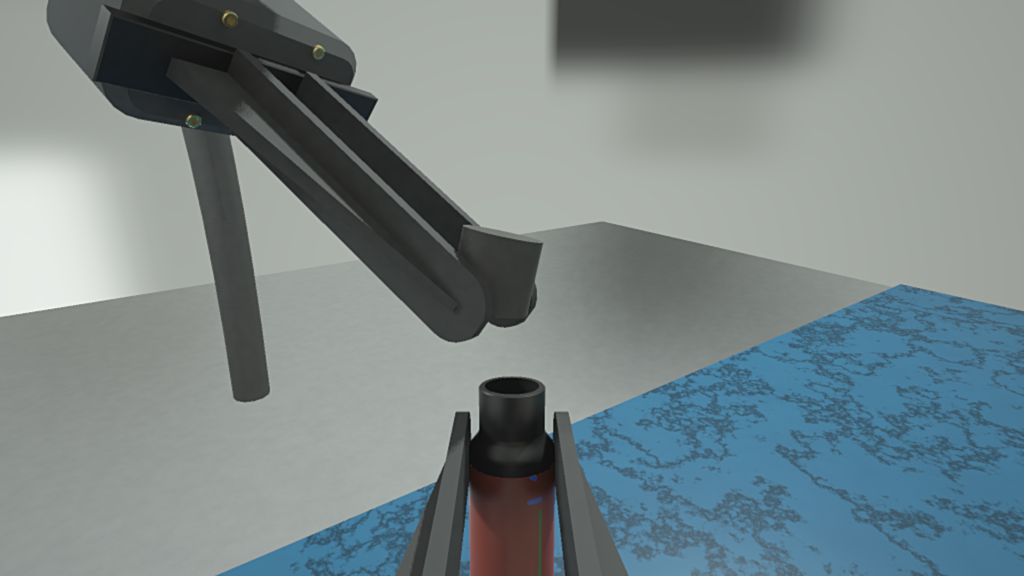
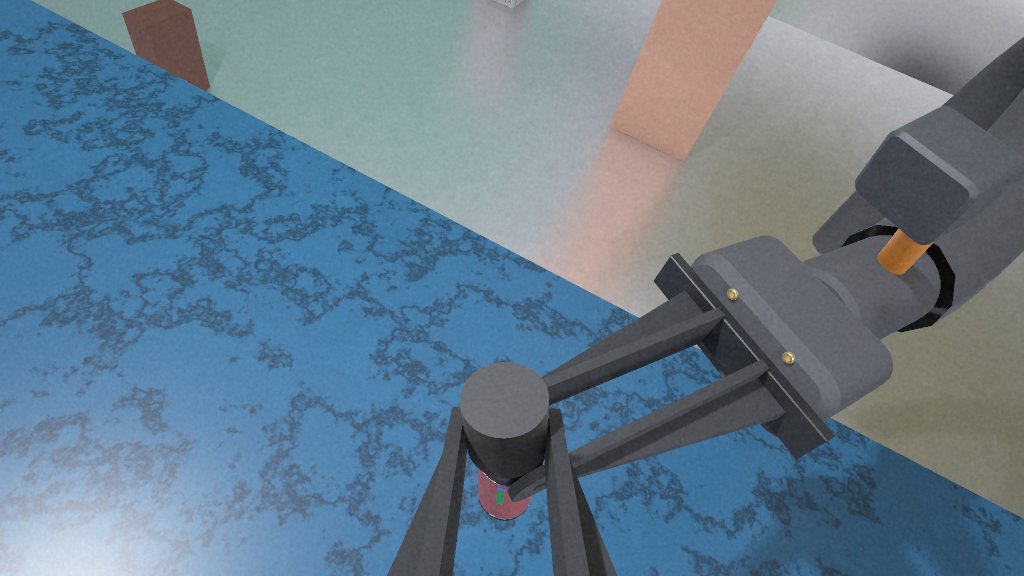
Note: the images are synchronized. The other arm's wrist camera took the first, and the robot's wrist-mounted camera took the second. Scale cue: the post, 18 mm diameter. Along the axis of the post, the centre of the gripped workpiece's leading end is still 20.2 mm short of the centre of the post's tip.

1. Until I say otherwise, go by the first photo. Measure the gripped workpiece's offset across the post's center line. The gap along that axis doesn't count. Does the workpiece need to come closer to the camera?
Yes.
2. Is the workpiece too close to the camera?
No.
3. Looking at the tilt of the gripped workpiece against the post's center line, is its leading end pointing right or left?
left
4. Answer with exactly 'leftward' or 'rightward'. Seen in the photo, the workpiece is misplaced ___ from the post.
leftward
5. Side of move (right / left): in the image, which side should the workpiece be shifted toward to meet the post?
Right
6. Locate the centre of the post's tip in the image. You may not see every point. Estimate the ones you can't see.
(511, 385)
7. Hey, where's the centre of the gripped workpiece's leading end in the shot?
(487, 307)
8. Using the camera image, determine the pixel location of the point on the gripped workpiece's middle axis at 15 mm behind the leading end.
(499, 254)
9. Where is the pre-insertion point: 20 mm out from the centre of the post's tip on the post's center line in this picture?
(511, 312)
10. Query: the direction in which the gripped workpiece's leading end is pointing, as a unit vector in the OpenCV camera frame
[-0.21, 0.96, 0.16]
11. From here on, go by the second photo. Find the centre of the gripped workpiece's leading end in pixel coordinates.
(506, 440)
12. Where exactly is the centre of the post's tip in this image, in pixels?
(513, 432)
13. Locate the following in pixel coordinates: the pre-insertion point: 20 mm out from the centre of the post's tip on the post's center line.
(517, 409)
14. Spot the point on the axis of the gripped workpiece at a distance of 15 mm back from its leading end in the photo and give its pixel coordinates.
(505, 410)
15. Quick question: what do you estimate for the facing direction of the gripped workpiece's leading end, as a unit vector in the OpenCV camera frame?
[0.02, 0.71, 0.70]
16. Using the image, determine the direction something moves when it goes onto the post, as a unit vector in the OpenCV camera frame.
[-0.05, 0.55, 0.83]
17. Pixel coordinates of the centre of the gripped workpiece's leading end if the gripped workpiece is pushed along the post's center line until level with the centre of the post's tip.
(504, 461)
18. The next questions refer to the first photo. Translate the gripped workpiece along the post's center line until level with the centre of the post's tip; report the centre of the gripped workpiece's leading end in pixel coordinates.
(488, 378)
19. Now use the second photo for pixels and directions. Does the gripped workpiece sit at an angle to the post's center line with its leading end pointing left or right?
right
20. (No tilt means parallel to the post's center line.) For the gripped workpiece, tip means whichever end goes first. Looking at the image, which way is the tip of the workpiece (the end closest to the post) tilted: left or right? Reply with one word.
right
